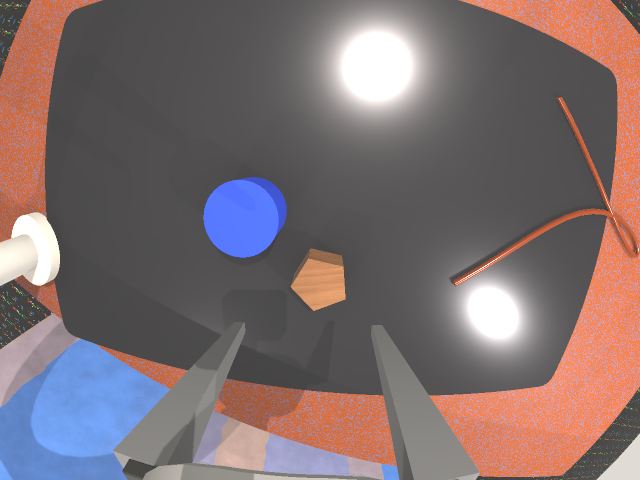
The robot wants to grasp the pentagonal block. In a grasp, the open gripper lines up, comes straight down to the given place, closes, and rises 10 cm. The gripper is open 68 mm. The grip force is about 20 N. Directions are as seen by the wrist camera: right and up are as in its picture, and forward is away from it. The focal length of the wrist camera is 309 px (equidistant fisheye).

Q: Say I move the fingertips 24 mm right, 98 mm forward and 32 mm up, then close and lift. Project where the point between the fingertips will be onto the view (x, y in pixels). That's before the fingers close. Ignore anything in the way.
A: (340, 257)

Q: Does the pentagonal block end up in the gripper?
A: No
